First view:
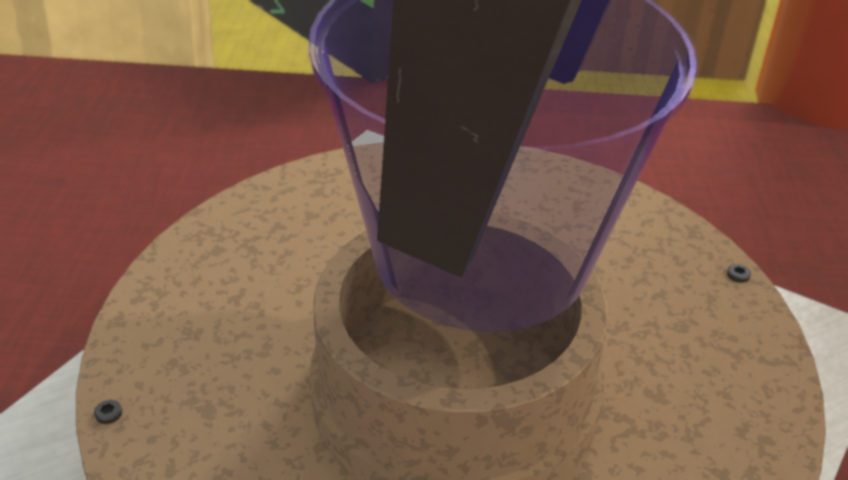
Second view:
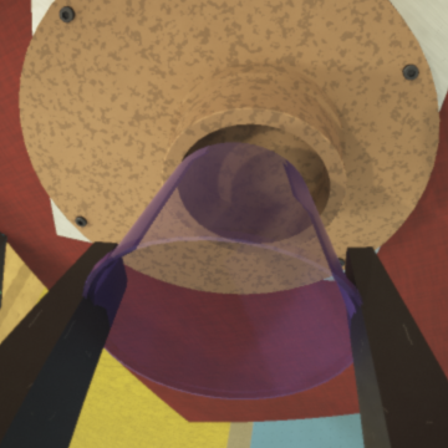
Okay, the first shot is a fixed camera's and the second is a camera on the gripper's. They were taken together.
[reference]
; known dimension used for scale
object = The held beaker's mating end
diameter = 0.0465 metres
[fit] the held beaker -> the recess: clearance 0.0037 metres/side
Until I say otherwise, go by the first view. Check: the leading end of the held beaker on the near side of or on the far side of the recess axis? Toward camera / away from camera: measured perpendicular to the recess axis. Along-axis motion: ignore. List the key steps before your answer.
The first view: leading end at (481, 255), recess at (460, 298)
The second view: leading end at (238, 202), recess at (253, 190)
Let g be the gap along the axis, d the offset away from the first view's camera, and s the offset to the right in the first view
s ≈ 4.2 mm
In the first view it looks 9.5 mm out along the axis: 0.73 g + 0.68 d - 0.01 s = 9.5
In the second view it looks -4.5 mm across the axis (right is positive): -0.91 d - 0.41 s = -4.5
Solving: g = 10.2 mm, d = 3.1 mm
Final answer: far side
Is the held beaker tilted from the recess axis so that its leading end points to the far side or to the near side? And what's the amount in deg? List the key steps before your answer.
If it were straight, the held beaker would be seen about 50° from end-on
It's seen about 49° from end-on
Its back end leans 50 - 49 = 1° to the near side, so its leading end points to the far side
Final answer: 1° to the far side
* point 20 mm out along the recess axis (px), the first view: (463, 227)
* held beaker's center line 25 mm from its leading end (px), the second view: (231, 258)
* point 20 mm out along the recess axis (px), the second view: (249, 230)
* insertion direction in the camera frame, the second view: [0.00, -0.54, 0.84]
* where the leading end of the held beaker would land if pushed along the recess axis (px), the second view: (240, 183)
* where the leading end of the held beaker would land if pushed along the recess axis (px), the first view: (479, 289)
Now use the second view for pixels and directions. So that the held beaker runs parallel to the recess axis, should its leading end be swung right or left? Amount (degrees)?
0°
